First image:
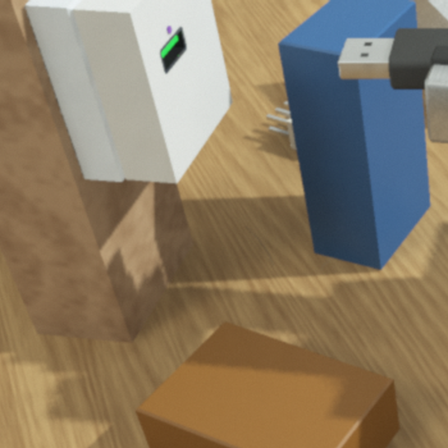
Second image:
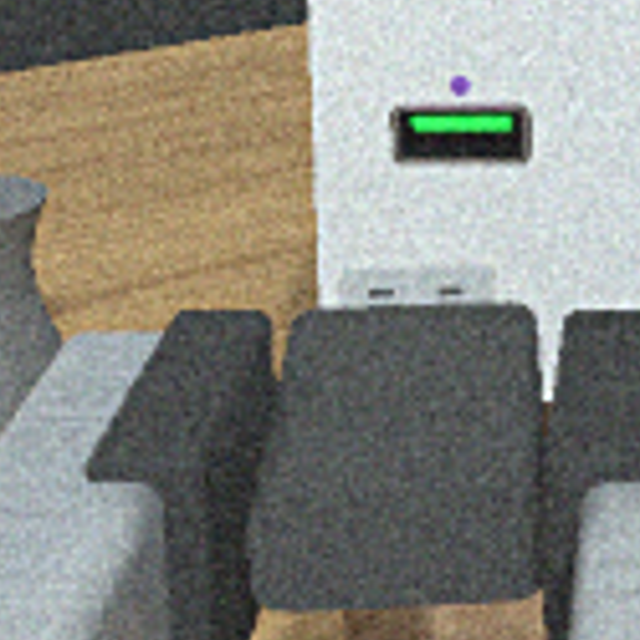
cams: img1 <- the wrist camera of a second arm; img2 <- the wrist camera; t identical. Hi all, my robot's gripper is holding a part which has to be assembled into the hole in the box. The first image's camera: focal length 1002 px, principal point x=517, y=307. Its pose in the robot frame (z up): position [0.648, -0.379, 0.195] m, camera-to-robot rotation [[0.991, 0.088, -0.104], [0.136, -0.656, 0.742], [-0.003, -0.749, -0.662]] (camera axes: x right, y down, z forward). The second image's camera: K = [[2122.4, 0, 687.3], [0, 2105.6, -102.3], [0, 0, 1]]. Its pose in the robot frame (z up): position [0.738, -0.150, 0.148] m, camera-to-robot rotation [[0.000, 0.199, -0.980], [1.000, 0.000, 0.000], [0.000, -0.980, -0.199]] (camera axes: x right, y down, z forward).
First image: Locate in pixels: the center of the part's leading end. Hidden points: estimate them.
x=343, y=58
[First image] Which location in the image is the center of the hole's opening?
x=173, y=49
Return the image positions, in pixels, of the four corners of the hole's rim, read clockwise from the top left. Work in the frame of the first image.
x=181, y=29, x=185, y=47, x=165, y=71, x=161, y=52
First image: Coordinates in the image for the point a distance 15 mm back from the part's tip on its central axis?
x=406, y=58
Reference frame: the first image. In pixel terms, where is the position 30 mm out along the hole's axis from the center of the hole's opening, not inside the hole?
x=295, y=57
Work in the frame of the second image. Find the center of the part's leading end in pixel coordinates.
x=419, y=293
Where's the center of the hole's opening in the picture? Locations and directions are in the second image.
x=461, y=134
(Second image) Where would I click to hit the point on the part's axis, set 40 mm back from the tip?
x=402, y=528
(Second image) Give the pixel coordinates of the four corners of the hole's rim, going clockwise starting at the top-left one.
x=398, y=112, x=522, y=112, x=523, y=157, x=400, y=157
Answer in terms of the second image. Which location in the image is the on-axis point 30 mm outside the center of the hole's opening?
x=424, y=242
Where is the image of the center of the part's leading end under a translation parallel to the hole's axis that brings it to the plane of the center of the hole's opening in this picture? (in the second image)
x=471, y=134
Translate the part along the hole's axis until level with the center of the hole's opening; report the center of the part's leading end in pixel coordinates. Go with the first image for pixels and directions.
x=175, y=47
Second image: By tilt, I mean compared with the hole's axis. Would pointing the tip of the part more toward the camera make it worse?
No
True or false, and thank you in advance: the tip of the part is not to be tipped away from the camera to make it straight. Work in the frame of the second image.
True
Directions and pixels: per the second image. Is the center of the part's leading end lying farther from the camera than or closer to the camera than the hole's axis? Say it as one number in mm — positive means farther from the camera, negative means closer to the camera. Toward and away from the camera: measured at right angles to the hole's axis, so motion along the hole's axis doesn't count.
0
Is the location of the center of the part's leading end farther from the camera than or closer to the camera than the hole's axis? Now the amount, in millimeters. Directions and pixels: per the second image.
0 mm
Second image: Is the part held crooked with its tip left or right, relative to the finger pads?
Left
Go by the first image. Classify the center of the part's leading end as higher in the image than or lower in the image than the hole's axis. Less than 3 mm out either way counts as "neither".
neither
